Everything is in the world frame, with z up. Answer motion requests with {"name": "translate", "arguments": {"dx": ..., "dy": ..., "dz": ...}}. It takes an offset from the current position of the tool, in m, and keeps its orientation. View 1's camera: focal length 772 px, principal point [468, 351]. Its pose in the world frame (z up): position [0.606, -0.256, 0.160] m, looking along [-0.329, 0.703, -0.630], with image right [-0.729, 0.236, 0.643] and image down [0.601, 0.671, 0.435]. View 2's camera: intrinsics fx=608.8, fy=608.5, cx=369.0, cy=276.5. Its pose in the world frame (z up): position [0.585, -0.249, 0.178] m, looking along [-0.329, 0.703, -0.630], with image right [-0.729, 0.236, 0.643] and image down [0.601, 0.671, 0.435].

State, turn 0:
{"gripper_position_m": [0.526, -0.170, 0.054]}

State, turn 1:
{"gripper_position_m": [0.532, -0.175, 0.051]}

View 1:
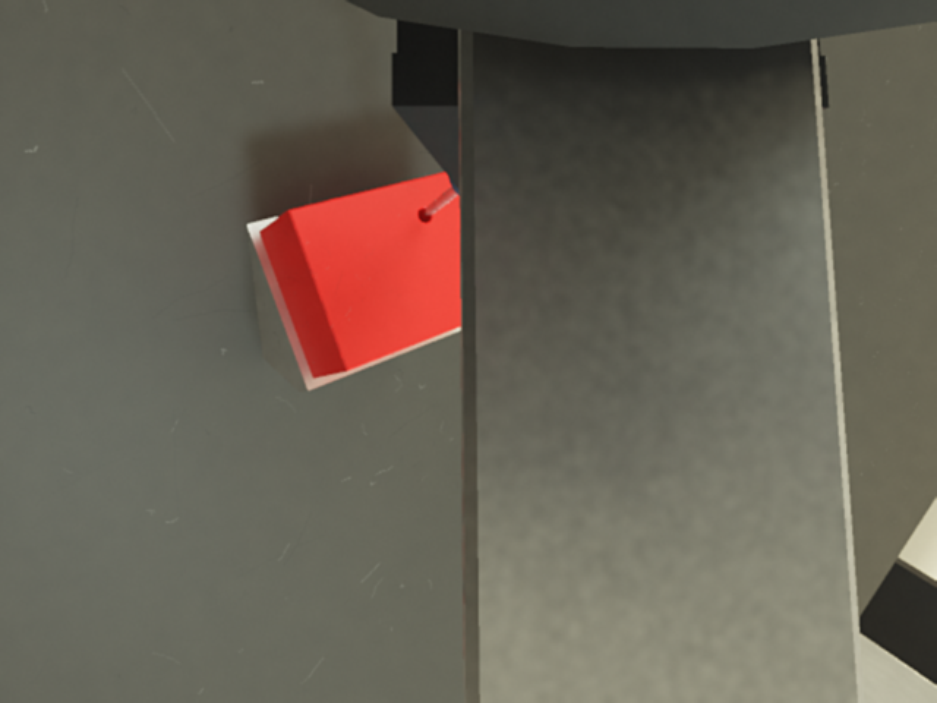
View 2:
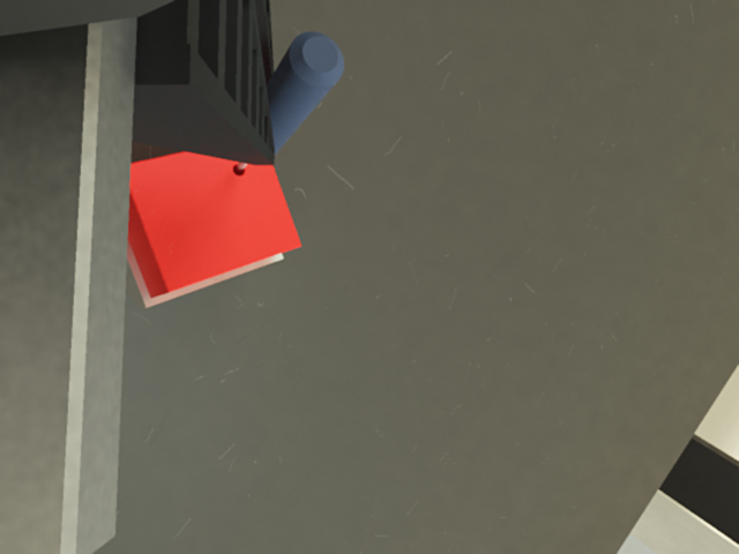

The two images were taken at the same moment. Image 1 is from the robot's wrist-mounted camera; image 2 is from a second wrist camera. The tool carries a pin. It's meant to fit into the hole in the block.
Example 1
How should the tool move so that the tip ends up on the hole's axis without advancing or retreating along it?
{"name": "translate", "arguments": {"dx": 0.000, "dy": 0.000, "dz": 0.000}}

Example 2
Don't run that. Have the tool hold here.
{"name": "translate", "arguments": {"dx": 0.000, "dy": 0.000, "dz": 0.000}}
